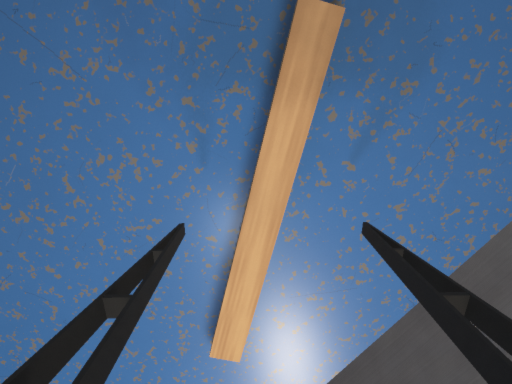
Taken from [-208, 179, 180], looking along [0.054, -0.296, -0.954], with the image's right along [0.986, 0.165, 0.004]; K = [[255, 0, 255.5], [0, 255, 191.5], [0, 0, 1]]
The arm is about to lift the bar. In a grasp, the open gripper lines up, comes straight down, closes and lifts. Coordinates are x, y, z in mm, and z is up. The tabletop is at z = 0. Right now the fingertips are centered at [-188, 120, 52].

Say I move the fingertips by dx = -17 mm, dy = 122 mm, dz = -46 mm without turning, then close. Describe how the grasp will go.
A finger catches its edge, and pushes it aside.
